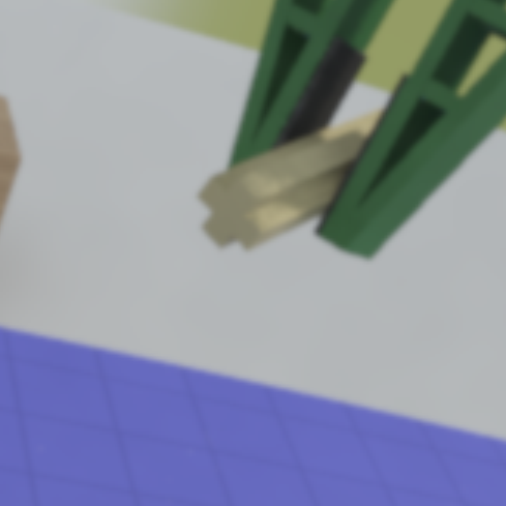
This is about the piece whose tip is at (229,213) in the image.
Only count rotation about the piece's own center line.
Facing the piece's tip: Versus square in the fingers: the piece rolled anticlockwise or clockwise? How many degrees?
18° clockwise

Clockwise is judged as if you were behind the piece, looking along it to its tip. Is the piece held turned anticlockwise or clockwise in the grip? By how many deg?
18° anticlockwise
